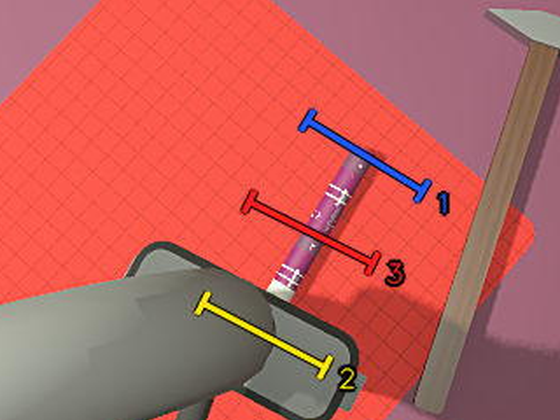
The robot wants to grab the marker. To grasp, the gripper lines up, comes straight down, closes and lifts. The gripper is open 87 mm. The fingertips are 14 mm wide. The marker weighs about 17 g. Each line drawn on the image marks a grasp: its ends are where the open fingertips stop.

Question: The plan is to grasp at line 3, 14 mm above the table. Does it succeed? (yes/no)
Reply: no
